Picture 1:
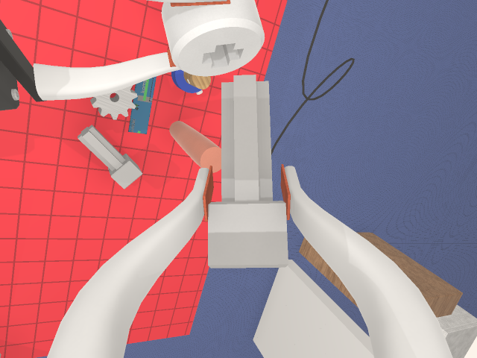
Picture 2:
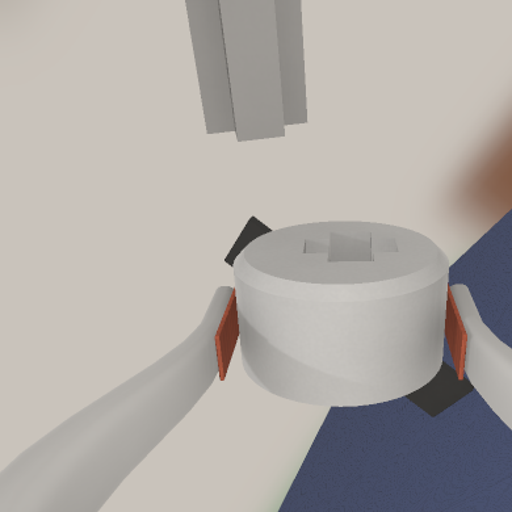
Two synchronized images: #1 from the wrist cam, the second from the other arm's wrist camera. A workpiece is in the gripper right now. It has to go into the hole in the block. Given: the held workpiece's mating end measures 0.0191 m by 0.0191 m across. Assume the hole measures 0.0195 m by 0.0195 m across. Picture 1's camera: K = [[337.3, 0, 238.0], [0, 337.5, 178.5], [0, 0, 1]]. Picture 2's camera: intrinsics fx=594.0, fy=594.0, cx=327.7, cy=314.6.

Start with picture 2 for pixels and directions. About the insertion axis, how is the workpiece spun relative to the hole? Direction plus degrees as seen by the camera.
CCW 14°

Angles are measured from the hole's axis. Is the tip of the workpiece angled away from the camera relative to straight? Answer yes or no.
yes

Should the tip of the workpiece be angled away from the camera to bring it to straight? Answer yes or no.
no

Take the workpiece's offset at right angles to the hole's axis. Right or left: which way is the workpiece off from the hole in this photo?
It's off to the left.

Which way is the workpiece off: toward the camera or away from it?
Away from the camera, 1.7 mm.
